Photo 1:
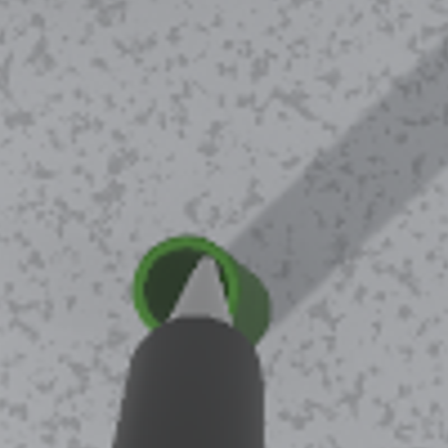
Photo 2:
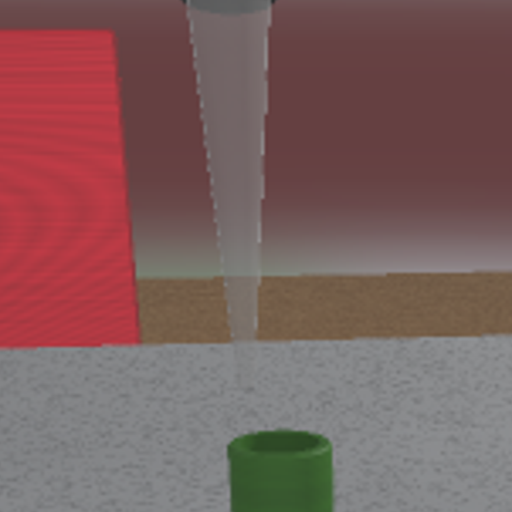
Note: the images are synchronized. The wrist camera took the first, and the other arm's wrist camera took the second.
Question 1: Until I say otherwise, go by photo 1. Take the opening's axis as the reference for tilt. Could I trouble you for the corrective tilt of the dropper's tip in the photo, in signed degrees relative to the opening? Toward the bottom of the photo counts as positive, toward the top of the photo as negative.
+18°
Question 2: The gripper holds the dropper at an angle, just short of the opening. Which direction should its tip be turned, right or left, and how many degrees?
Right, 4 degrees
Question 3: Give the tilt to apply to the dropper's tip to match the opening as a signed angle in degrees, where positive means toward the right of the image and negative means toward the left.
+4°
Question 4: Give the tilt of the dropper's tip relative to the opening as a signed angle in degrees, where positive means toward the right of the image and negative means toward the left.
-4°
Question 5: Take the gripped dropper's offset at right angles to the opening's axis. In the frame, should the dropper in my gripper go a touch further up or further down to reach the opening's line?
down
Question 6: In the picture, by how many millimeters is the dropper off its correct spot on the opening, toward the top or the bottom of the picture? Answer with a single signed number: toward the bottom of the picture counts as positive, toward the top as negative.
-3 mm
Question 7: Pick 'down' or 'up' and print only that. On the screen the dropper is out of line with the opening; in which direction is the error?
up
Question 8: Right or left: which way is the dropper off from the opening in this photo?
It's off to the right.
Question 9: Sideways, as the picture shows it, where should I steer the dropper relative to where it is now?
Further left
